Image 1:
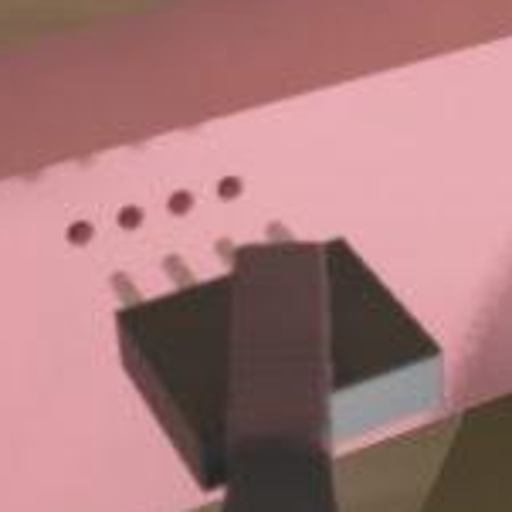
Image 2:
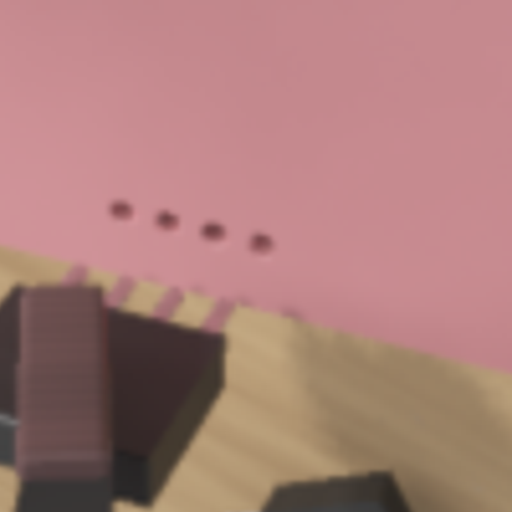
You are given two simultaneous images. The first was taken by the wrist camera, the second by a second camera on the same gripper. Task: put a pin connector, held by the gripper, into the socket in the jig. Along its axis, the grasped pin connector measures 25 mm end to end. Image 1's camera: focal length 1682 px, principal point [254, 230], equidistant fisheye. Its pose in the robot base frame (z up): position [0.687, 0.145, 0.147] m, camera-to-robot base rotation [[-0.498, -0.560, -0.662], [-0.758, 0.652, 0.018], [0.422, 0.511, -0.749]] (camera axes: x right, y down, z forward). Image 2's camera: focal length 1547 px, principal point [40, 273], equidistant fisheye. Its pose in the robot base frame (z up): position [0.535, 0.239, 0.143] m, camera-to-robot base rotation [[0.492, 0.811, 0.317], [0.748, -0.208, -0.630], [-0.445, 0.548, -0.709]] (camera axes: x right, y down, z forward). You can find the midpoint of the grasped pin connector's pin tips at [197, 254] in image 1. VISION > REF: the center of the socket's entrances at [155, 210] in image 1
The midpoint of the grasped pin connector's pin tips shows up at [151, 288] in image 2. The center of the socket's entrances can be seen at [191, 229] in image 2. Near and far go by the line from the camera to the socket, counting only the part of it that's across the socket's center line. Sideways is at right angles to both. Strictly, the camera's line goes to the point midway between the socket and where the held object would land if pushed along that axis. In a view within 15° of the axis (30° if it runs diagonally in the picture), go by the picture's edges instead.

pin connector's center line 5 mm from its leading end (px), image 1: [220, 284]
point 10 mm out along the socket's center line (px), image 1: [197, 267]
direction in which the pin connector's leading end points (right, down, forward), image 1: [-0.42, -0.51, 0.75]
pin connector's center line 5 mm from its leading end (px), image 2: [130, 318]
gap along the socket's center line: 9.5 mm
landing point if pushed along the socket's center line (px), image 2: [188, 236]
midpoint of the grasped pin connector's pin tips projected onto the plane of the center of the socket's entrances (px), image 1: [157, 201]
